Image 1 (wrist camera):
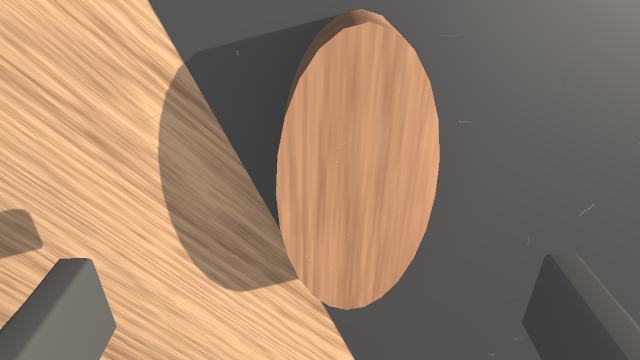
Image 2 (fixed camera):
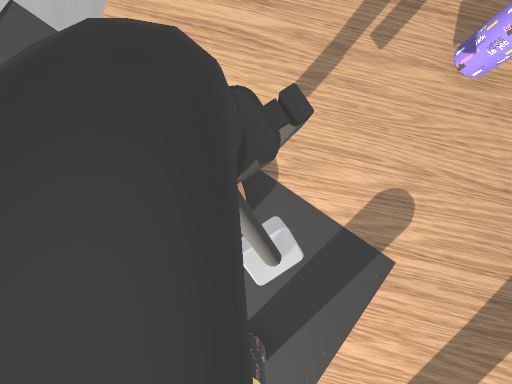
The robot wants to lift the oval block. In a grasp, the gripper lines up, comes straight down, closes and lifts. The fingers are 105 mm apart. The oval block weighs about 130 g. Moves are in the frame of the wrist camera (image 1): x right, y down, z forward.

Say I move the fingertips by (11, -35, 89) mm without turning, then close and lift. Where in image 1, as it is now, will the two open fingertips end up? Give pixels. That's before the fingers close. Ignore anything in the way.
(229, 164) and (456, 162)

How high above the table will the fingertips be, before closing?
9 mm

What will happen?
It's held firmly, and lifts cleanly.

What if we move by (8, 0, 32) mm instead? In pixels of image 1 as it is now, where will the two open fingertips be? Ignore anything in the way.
(182, 266) and (505, 264)

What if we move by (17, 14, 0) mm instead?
(176, 350) and (602, 346)
